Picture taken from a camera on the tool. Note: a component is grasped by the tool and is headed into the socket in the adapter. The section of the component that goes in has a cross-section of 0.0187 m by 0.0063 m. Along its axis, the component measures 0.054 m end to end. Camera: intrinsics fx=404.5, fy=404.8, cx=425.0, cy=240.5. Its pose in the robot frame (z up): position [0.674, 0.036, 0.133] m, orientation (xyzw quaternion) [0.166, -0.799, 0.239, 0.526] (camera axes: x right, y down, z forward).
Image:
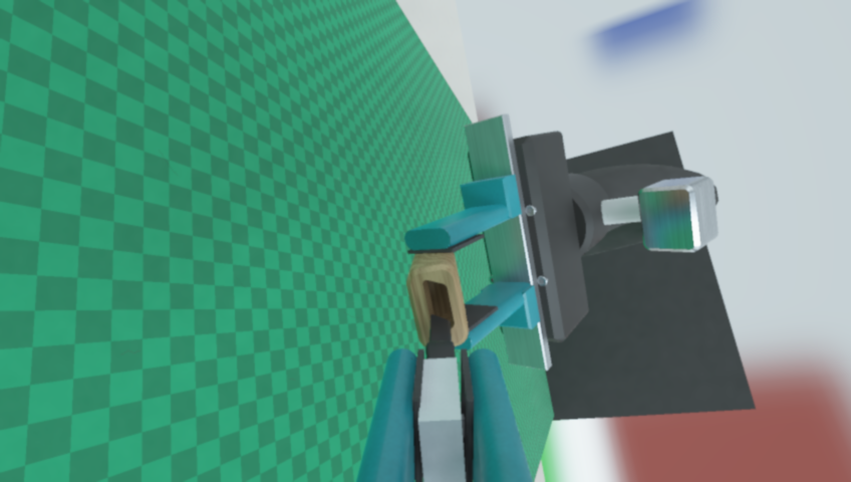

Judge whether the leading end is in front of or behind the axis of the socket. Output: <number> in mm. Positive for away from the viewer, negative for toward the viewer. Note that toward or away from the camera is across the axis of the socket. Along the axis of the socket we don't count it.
10.2
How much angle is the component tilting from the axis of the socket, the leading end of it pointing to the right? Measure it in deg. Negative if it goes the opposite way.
-0.3
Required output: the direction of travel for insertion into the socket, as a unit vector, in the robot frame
[-0.67, -0.70, -0.25]
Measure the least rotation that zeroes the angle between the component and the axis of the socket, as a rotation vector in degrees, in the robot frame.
[1, 0, -2]
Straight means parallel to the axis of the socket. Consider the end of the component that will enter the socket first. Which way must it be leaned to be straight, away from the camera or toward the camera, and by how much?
Away from the camera, 2.0°
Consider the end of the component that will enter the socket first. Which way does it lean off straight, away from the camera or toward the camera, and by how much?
Toward the camera, 2.0°
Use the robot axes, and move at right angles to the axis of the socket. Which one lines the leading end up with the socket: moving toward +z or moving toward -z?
+z
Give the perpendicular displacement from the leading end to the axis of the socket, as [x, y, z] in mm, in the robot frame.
[6.9, -7.3, 1.8]
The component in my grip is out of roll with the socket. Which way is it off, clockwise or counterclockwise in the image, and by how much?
Clockwise, by 7.5°.
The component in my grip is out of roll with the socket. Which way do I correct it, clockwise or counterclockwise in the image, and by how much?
Counterclockwise, by 7.5°.
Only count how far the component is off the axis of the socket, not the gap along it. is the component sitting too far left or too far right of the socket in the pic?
too far right
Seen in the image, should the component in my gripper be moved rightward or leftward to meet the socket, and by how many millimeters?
Leftward, 0.9 mm
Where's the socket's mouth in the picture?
(439, 307)
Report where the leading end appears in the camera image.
(442, 339)
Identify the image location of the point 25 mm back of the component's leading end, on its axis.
(442, 382)
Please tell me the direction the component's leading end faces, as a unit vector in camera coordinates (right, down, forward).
[0.04, -0.21, 0.98]
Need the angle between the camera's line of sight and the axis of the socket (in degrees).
19.6°
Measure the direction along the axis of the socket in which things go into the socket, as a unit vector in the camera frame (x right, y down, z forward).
[0.04, -0.18, 0.98]
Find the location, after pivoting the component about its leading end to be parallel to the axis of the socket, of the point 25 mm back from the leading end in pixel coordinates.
(442, 379)
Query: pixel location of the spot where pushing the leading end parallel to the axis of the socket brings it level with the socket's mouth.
(442, 336)
